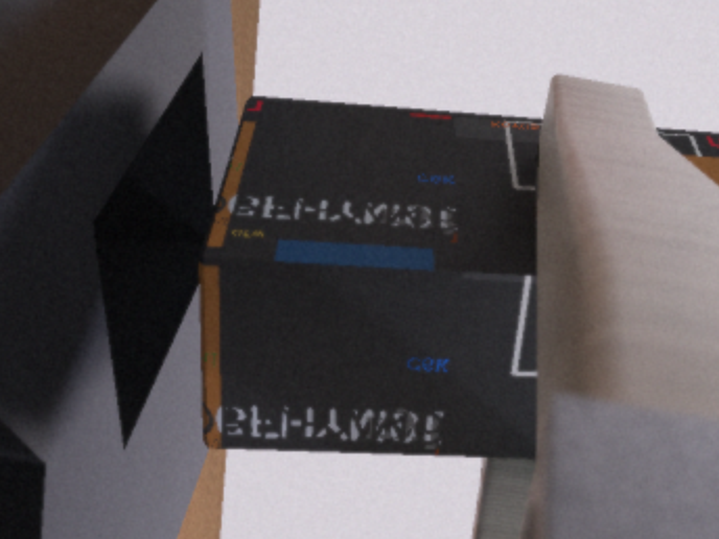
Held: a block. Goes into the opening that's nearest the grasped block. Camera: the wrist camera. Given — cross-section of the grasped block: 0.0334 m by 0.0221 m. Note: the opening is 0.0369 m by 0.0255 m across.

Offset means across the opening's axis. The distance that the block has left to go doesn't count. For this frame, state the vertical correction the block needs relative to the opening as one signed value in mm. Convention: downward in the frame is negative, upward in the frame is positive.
+2.0 mm
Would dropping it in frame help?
No
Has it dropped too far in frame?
Yes
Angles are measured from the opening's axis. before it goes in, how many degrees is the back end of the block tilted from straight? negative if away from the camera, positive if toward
-5.8°
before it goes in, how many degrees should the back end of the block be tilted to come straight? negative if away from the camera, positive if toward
+5.8°
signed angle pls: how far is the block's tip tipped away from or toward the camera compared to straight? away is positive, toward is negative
-5.8°
